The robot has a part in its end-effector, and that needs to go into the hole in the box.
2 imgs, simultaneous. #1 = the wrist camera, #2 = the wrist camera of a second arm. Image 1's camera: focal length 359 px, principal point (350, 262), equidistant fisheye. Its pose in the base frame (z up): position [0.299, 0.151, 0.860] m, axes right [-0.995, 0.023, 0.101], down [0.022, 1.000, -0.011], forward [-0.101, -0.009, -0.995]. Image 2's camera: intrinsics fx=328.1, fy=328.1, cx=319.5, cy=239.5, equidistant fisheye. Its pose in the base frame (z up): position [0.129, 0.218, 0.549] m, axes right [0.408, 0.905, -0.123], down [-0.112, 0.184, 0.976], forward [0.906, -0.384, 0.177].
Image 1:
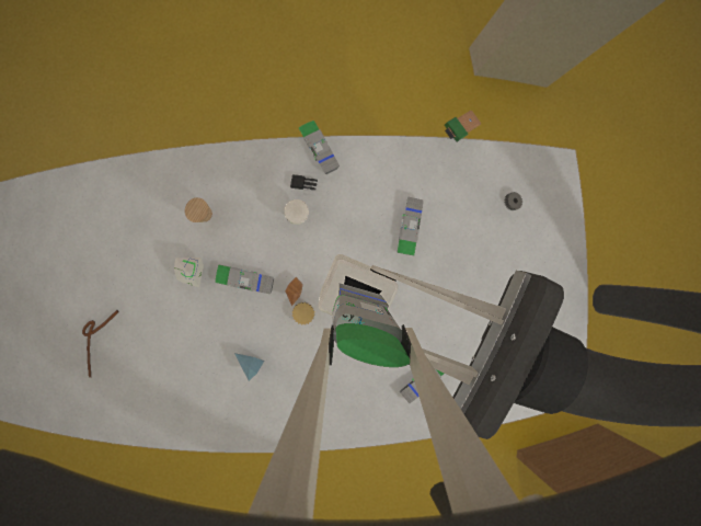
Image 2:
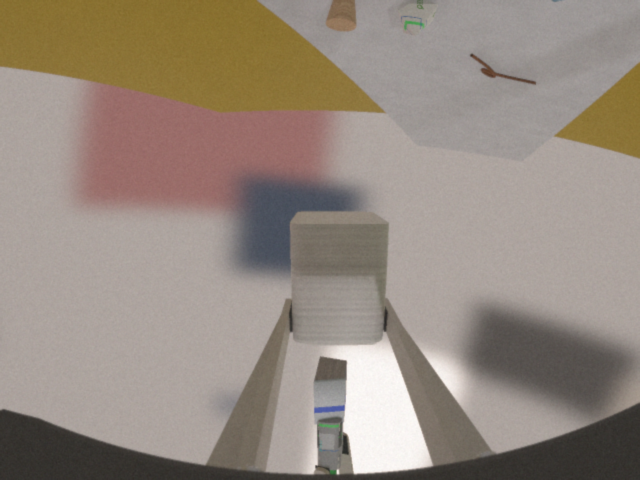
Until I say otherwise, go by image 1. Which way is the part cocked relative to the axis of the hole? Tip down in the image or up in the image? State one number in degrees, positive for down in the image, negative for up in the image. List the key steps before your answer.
Tip at (356, 301)
50 mm back along its center line: (364, 324)
If it were straight, that would be at (362, 322)
The difference has a component of 1.5 px down in the image
At about 2.04 px/mm, that's 1.5 / 2.04 = 0.7 mm
Its back end leans asin(0.7 / 50) = 1° that way, so its tip points up in the image
So: -1
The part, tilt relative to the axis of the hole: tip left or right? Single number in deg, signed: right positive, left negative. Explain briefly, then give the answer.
Tip at (356, 301)
50 mm back along its center line: (364, 324)
If it were straight, that would be at (362, 322)
The difference has a component of 1.4 px right
At about 2.12 px/mm, that's 1.4 / 2.12 = 0.7 mm
Its back end leans asin(0.7 / 50) = 1° that way, so its tip points left
So: -1
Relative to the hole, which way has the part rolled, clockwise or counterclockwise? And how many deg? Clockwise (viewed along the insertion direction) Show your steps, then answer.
Across its tip, its midline runs from (336, 295) to (375, 306)
Matched to the hole, that would run from (337, 293) to (374, 308)
So it's rolled about 6° counterclockwise
So: counterclockwise, 6 degrees
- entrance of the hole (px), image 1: (359, 294)
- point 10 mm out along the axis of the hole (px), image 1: (360, 297)
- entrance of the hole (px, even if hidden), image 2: (331, 324)
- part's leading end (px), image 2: (331, 368)
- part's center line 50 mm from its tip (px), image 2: (330, 434)
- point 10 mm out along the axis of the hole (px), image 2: (331, 341)
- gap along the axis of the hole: 28.4 mm
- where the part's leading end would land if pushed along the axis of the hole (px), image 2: (332, 320)
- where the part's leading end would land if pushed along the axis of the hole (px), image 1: (353, 292)
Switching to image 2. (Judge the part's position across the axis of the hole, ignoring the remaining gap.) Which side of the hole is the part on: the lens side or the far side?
the far side
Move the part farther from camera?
No
